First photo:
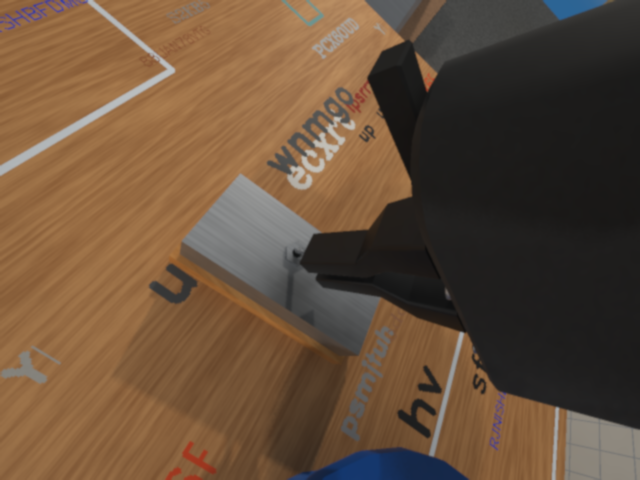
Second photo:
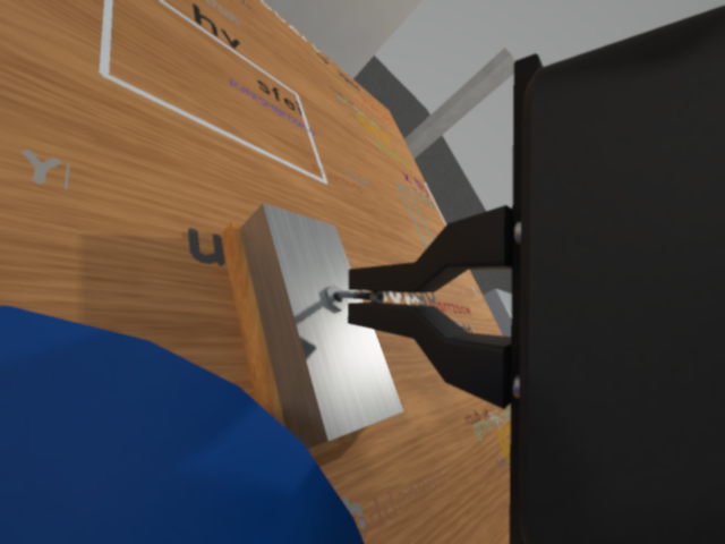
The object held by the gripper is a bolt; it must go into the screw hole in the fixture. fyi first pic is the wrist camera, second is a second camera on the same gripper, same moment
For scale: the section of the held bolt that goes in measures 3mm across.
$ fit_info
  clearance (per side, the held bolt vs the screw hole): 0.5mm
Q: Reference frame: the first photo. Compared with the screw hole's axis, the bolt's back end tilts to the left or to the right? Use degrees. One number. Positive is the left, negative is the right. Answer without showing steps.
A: -20
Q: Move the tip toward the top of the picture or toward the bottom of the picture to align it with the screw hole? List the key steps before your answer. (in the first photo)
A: Tip at (297, 249), screw hole at (297, 253)
Gap along the axis ≈ 0.9 mm
Pushed straight in, it lands at (296, 250)
Its miss has a component of 2.8 px toward the top of the picture
Scale that way ≈ 2.06 px/mm
Offset = 2.8 / 2.06 = 1.4 mm
Answer: Down
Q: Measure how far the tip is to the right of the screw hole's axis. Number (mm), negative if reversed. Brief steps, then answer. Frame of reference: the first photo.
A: Tip at (297, 249), screw hole at (297, 253)
Gap along the axis ≈ 0.9 mm
Pushed straight in, it lands at (296, 250)
Its miss has a component of 0.7 px to the left
Scale that way ≈ 2.05 px/mm
Offset = 0.7 / 2.05 = 0.3 mm
Answer: -0.3
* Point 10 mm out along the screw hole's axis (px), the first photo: (306, 246)
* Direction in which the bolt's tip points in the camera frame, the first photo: [-0.67, -0.18, 0.72]
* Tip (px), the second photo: (340, 294)
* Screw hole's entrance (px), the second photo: (338, 297)
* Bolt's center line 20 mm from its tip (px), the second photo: (371, 296)
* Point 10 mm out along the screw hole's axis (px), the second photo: (355, 285)
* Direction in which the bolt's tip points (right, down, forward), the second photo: [-0.62, 0.01, 0.79]
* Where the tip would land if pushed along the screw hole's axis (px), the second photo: (339, 295)
